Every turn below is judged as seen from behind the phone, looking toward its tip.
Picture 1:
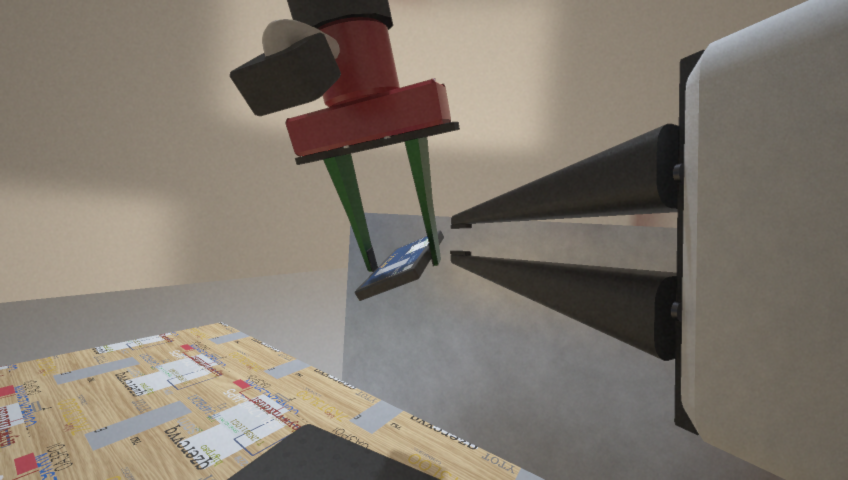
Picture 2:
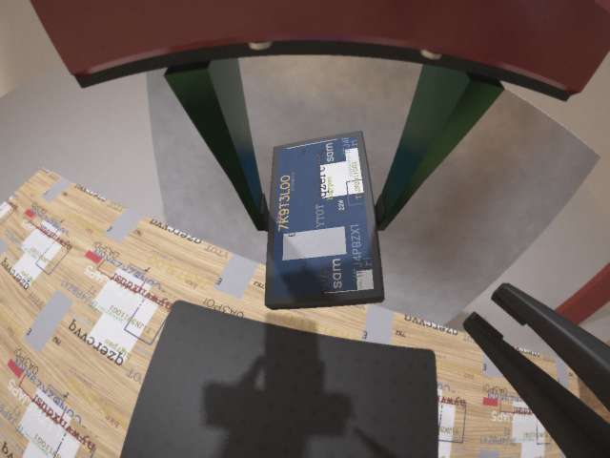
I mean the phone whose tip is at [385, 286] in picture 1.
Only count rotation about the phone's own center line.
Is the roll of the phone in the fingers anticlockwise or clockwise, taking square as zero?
clockwise
